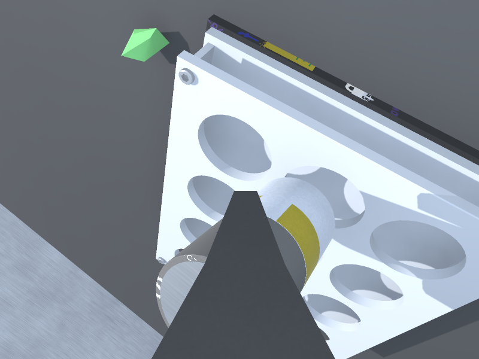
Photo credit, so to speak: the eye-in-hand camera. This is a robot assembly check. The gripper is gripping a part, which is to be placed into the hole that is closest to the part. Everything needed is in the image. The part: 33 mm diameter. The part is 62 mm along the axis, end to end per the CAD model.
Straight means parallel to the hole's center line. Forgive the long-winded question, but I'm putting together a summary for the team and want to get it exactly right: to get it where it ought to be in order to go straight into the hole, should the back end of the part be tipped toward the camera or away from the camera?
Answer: Away
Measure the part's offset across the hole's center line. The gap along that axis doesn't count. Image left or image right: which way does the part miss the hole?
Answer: Image left
